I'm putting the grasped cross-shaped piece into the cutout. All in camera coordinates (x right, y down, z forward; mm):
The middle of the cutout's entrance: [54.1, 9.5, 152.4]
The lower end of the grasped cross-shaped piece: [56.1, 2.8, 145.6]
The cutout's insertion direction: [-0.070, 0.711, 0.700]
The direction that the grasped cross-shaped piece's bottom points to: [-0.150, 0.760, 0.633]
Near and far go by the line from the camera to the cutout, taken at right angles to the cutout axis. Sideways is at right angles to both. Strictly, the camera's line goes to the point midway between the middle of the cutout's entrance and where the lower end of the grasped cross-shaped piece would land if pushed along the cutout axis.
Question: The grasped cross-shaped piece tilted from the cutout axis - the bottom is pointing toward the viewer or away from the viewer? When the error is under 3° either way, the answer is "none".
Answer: Toward
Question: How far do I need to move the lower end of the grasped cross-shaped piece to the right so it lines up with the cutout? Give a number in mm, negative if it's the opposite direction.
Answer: -1.2
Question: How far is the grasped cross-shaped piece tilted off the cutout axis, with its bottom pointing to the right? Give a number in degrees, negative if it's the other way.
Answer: -1
